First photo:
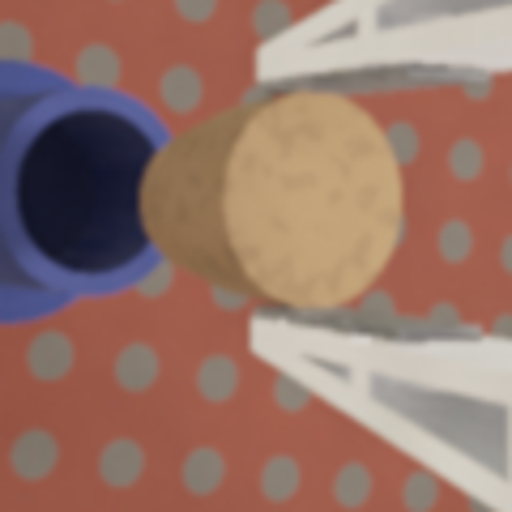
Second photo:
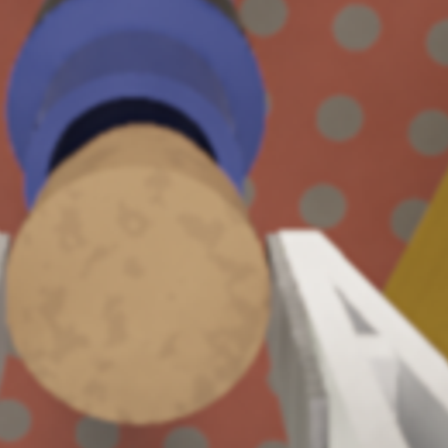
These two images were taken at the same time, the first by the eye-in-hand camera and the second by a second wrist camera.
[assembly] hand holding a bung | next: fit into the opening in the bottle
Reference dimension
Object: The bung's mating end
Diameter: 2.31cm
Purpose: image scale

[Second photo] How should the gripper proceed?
Shift the bung 1.1 mm left and 5.4 mm away from the camera. Then guide it straight in.

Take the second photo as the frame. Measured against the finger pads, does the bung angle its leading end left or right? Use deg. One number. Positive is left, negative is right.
-1
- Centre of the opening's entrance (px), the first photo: (93, 191)
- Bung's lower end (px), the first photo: (202, 201)
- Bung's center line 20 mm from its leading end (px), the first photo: (292, 200)
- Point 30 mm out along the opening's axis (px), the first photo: (199, 190)
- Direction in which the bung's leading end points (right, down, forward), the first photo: [-0.50, 0.03, 0.87]
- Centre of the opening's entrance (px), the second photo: (133, 180)
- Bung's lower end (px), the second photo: (141, 202)
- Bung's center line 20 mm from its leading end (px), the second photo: (138, 276)
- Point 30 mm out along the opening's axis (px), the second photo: (130, 280)
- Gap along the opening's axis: 21.6 mm
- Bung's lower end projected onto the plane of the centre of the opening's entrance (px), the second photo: (142, 141)
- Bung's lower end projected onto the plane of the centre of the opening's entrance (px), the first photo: (127, 200)
